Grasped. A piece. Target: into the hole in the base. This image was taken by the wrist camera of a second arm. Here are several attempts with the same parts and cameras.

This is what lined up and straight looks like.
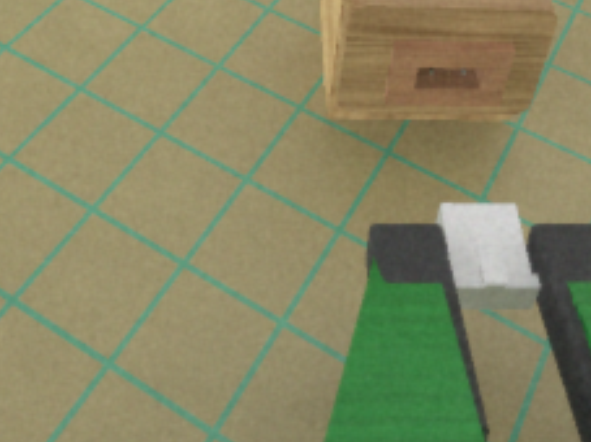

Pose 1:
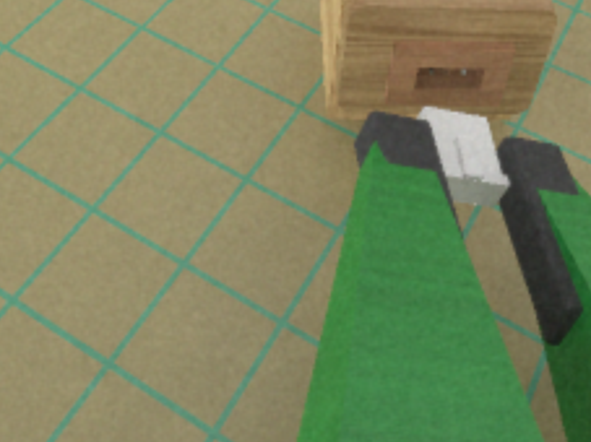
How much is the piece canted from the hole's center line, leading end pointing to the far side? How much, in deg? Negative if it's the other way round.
0
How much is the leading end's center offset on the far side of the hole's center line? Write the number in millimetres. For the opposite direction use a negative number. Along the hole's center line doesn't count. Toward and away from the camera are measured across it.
0.4
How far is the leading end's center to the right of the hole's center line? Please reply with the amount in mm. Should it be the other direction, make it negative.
-1.5
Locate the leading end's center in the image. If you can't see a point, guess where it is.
[448, 120]
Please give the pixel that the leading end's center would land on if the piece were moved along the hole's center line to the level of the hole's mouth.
[441, 81]

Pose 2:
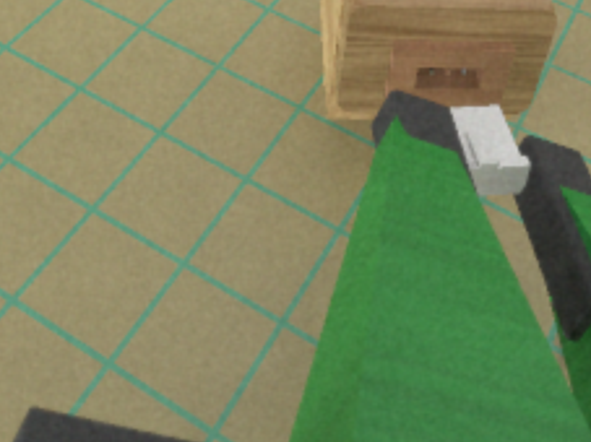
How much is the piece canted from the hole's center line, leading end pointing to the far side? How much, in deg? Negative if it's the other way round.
7
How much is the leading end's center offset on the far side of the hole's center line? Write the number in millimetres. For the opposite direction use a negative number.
-3.9
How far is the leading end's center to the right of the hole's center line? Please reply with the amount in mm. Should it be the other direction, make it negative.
0.8
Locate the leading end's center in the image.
[461, 118]
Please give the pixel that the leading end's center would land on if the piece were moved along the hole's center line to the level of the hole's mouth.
[451, 64]

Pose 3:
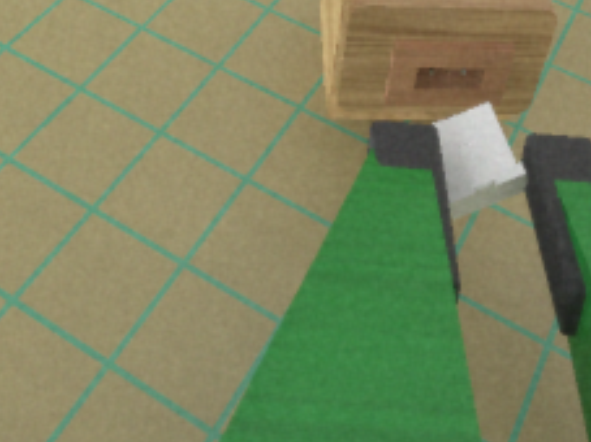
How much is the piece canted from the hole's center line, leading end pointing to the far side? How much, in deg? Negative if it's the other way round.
-8
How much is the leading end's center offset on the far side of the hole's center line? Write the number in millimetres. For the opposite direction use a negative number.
-2.3
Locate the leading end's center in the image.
[458, 121]
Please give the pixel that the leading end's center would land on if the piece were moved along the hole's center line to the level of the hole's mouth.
[448, 70]

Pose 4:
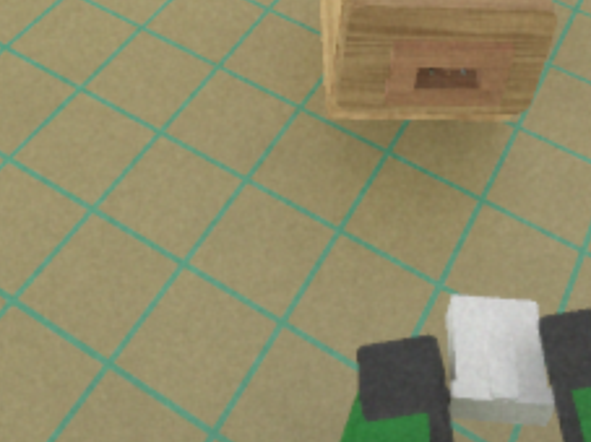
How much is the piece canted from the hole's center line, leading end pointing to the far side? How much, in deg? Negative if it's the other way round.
2
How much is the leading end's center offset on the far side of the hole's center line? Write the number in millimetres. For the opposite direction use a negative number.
-3.3
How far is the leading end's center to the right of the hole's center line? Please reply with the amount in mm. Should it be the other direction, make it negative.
-0.3
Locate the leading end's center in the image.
[490, 306]
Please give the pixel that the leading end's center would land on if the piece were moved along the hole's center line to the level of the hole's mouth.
[445, 67]

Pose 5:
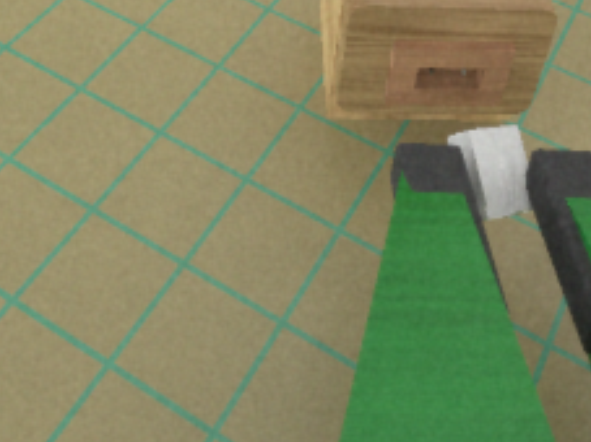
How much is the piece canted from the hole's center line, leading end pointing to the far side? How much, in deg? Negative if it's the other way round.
-31
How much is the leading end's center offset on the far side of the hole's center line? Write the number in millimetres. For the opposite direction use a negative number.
1.3
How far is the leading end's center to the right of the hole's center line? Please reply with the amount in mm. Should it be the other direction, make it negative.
3.9
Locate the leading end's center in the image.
[482, 130]
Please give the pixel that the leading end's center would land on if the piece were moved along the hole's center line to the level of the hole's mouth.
[471, 79]

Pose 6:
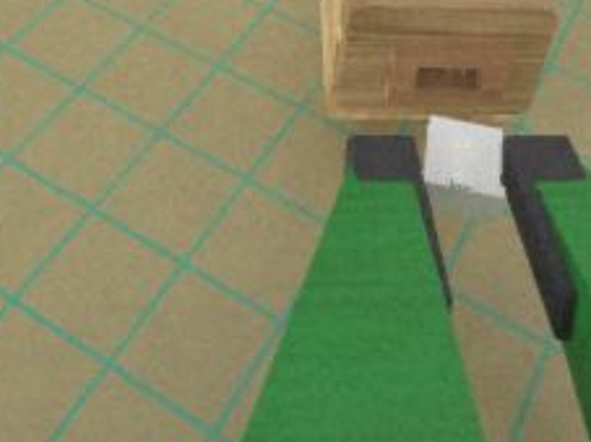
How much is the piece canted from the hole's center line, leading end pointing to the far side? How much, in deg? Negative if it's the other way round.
7
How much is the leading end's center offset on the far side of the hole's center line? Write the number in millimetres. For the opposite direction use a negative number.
-2.4
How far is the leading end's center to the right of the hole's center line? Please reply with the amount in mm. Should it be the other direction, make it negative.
0.7
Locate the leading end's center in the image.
[463, 132]
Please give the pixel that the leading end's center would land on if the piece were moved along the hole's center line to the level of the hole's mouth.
[451, 69]
